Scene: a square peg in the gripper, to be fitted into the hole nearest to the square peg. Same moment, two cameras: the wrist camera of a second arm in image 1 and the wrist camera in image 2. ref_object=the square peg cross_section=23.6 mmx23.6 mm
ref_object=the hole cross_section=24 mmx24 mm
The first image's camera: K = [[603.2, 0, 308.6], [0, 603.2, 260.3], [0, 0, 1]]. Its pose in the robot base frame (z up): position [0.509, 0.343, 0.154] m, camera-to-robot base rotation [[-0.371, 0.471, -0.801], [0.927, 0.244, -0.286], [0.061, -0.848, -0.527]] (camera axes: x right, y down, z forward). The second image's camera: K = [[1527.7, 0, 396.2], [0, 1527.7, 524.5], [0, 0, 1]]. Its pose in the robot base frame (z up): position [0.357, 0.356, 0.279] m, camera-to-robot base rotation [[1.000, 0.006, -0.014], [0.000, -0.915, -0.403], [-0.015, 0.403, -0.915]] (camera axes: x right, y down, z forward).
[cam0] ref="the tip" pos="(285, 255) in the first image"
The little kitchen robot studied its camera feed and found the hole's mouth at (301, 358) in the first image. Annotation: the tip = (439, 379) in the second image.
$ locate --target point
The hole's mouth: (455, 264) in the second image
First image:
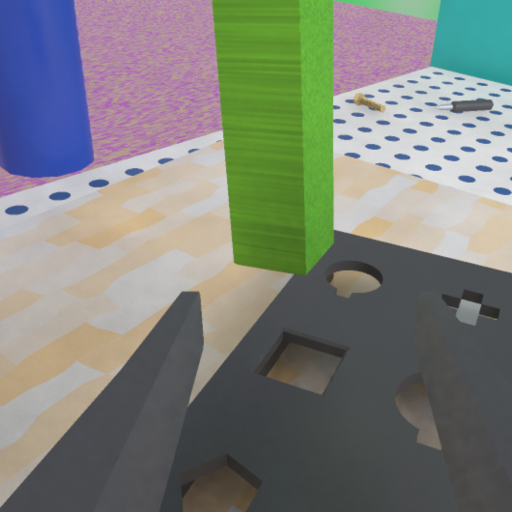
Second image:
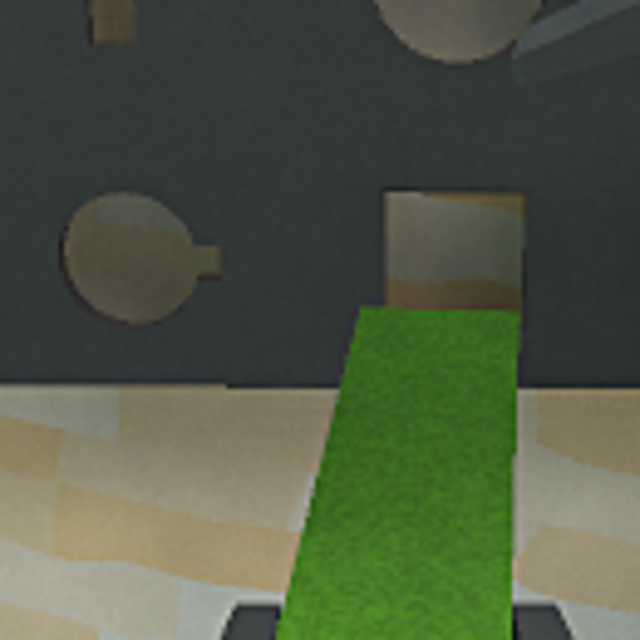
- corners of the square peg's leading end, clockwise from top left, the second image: (367, 311), (512, 315), (507, 444), (369, 440)
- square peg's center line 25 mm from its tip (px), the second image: (429, 454)
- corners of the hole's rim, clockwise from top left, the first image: (283, 328), (346, 347), (322, 392), (253, 370)
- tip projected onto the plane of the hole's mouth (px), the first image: (281, 345)
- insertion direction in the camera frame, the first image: [-0.06, 0.85, 0.53]
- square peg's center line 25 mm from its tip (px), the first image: (282, 178)
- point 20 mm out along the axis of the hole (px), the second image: (457, 294)
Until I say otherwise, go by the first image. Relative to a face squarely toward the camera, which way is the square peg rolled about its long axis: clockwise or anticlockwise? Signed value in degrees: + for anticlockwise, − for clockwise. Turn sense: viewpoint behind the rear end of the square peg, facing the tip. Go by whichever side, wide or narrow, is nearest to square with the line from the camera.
-25
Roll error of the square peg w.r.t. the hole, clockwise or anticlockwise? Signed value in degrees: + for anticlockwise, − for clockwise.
0
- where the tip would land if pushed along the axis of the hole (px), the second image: (437, 313)
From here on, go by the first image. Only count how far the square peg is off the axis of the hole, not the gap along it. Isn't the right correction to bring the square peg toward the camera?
Yes
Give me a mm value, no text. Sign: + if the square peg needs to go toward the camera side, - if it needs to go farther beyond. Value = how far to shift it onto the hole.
6.0
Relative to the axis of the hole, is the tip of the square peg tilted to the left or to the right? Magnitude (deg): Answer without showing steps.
5° right
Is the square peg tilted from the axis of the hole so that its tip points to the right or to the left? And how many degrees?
5° right
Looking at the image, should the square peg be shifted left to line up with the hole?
No
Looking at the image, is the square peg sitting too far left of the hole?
Yes
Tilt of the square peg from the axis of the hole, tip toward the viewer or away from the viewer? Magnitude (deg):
6° toward
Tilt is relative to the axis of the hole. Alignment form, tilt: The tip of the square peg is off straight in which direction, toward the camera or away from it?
The tip is off straight by 6° toward the camera.
